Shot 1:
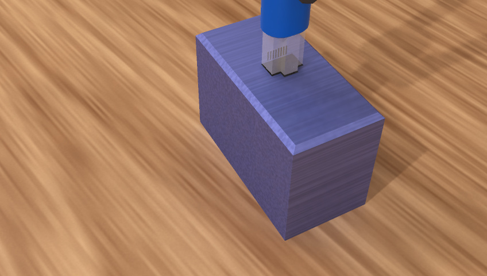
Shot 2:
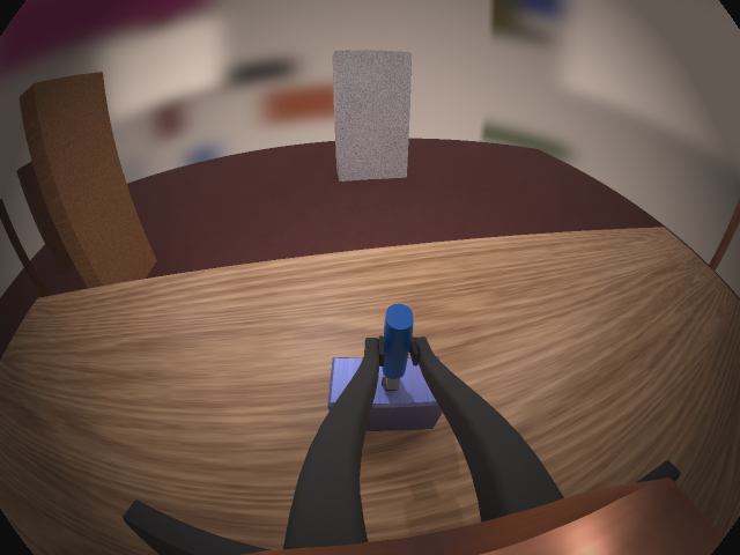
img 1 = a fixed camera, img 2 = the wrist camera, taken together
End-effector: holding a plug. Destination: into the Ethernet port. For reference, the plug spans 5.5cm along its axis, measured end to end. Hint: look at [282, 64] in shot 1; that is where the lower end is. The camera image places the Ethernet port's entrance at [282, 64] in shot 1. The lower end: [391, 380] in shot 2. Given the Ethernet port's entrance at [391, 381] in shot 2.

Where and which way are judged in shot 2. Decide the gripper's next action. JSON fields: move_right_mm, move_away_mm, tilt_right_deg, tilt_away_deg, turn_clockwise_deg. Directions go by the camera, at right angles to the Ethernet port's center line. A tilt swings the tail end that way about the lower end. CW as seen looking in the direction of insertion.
{"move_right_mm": 0.0, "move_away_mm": -0.1, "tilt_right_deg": 0, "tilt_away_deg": 0, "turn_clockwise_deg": 0}
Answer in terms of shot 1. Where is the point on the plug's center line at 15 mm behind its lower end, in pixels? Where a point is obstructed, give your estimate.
[284, 26]
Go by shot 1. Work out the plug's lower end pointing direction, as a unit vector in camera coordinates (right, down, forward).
[-0.01, 0.71, 0.71]
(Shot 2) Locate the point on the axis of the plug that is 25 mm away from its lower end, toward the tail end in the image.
[394, 356]
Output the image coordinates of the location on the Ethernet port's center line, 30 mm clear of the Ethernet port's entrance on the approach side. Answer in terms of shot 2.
[395, 351]
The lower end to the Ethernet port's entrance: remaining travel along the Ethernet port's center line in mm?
0 mm
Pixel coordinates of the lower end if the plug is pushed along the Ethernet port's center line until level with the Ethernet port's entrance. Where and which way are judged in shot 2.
[391, 381]
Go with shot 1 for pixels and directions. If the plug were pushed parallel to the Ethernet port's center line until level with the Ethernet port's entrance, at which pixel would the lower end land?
[281, 64]
